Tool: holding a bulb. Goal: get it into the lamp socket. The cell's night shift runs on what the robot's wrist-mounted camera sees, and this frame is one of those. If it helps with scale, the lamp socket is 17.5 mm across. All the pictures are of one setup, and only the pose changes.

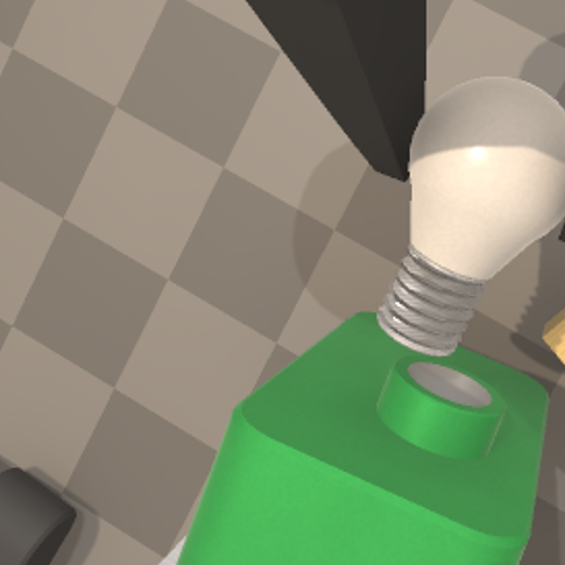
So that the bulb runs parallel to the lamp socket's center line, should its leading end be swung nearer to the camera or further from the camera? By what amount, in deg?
nearer, 5.2 degrees
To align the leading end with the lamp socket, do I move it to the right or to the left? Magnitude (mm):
right, 10 mm
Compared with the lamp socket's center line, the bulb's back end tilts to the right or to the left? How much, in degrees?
right, 4.1 degrees
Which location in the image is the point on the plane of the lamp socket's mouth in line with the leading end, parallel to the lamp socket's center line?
(401, 368)
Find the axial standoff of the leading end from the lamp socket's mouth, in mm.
7 mm

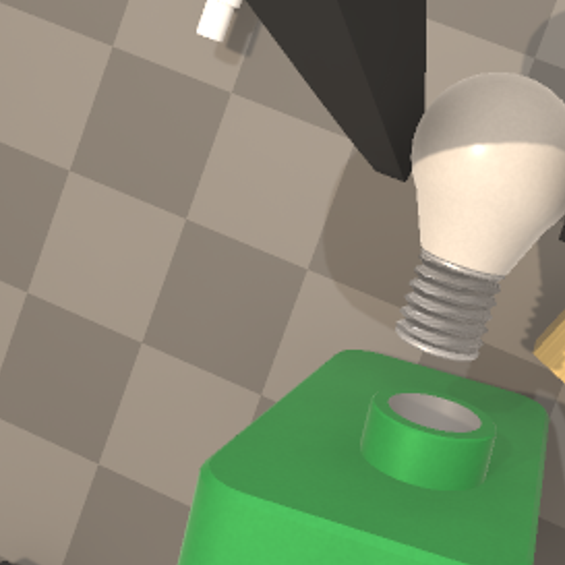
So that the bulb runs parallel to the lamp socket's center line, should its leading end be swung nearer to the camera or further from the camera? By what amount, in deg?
nearer, 0.7 degrees
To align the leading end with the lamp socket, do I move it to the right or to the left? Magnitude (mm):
right, 3 mm
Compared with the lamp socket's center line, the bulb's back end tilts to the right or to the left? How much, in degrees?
right, 4.3 degrees
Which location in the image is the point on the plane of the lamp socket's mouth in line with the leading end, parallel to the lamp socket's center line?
(421, 401)
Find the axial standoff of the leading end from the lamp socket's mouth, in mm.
11 mm

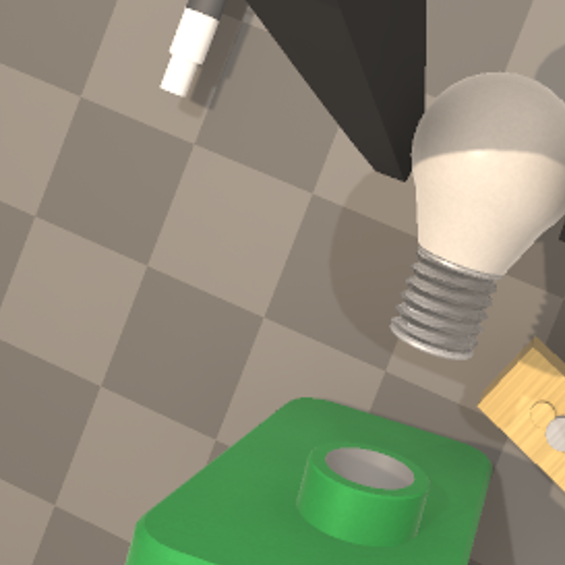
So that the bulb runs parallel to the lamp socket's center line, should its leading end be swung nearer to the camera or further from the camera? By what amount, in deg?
nearer, 2.6 degrees
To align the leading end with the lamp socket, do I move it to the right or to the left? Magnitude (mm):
left, 5 mm
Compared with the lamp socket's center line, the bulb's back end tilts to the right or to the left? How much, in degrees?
right, 5.0 degrees
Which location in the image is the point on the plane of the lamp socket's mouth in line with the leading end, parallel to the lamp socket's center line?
(394, 478)
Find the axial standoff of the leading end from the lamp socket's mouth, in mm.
27 mm

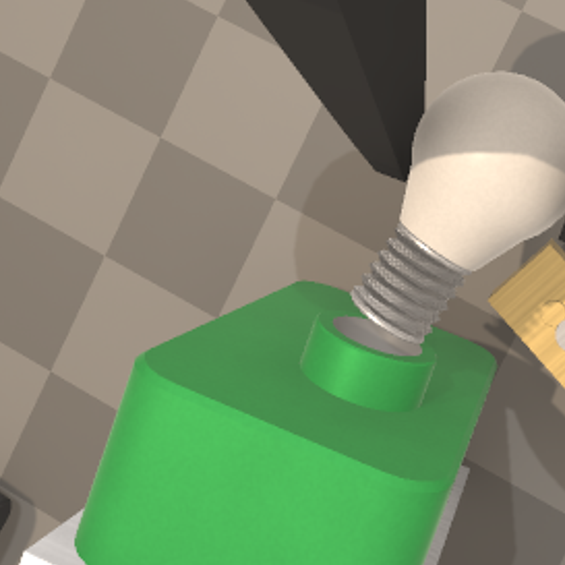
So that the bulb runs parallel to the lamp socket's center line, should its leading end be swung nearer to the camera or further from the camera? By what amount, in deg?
further, 0.2 degrees
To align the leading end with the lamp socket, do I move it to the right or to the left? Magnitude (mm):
0 mm
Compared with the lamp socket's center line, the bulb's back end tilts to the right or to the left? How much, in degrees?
right, 14.9 degrees
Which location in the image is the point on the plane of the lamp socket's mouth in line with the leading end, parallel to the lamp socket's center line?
(380, 333)
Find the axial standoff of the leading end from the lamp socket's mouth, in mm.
3 mm

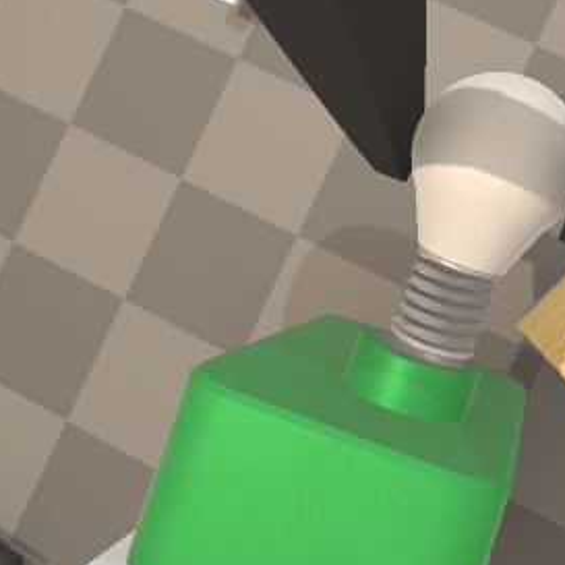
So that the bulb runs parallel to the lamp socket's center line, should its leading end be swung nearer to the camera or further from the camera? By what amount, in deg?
nearer, 5.4 degrees
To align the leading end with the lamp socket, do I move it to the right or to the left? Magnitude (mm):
left, 1 mm
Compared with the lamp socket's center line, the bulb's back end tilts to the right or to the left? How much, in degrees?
right, 1.7 degrees
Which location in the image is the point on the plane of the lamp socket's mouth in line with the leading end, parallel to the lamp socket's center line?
(427, 351)
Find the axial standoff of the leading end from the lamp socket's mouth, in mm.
2 mm

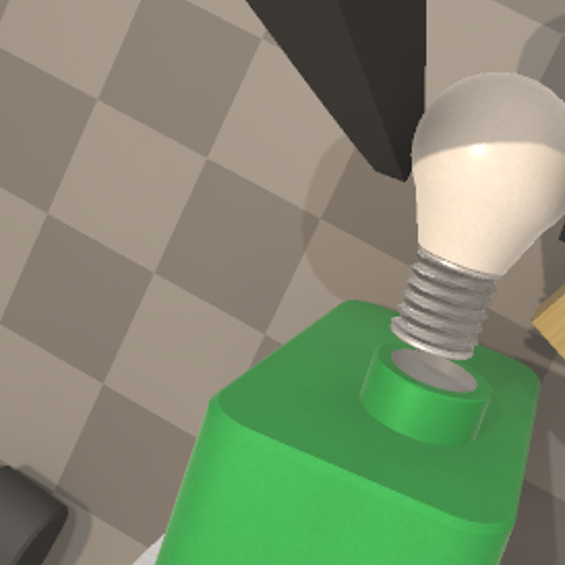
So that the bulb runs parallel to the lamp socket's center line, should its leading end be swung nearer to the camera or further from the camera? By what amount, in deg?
further, 2.1 degrees
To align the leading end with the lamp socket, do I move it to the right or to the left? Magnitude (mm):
right, 2 mm
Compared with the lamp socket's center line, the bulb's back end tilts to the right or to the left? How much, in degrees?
right, 0.1 degrees
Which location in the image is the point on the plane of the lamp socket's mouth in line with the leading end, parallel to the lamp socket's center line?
(420, 370)
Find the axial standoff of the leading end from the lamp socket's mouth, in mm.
6 mm

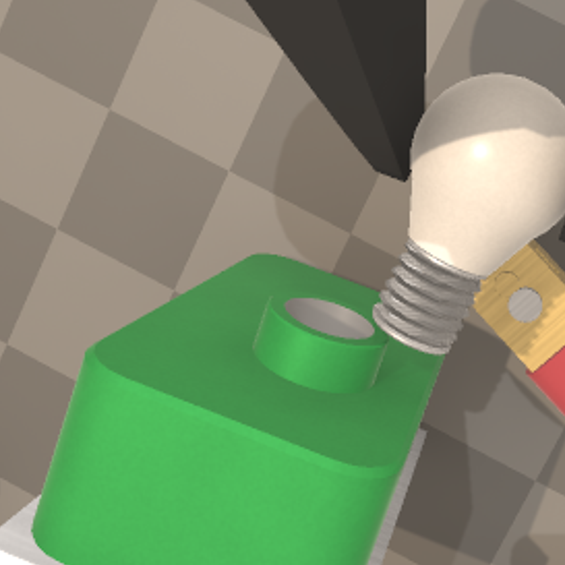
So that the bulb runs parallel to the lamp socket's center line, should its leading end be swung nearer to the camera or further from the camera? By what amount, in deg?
further, 0.1 degrees
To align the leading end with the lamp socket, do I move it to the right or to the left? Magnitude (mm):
left, 15 mm
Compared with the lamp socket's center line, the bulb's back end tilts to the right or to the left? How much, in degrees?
right, 6.9 degrees
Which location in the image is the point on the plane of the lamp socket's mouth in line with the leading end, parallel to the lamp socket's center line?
(406, 341)
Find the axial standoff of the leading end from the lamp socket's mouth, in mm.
2 mm

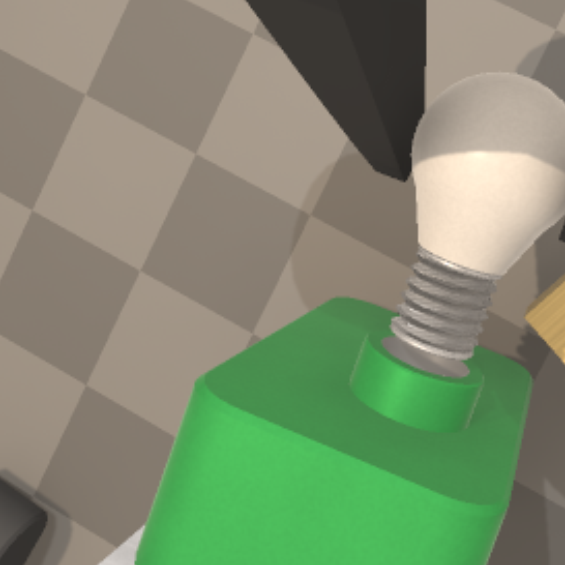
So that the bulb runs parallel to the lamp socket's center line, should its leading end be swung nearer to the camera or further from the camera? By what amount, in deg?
0.0 degrees
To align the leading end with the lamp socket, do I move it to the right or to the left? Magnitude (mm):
0 mm
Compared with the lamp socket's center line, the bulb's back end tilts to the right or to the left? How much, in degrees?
0.0 degrees
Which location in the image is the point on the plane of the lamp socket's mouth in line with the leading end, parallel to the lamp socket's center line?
(425, 356)
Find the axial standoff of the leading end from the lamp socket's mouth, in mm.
3 mm
